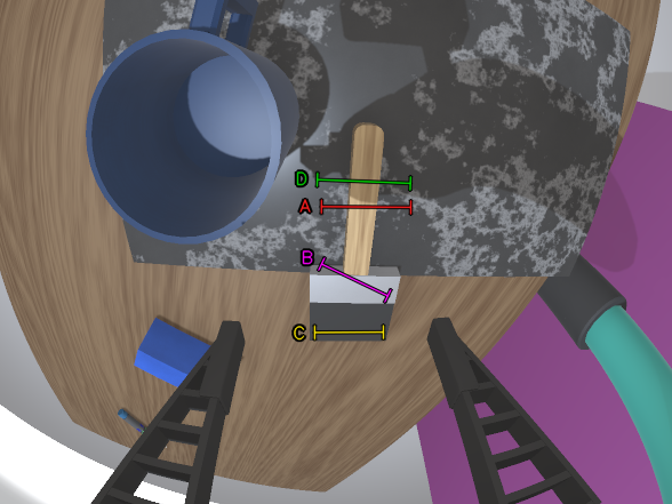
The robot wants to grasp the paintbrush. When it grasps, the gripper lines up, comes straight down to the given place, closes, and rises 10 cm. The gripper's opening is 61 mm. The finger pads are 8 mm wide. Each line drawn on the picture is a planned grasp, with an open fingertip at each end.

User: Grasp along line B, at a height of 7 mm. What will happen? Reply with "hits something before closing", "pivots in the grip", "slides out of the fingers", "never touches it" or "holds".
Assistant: hits something before closing
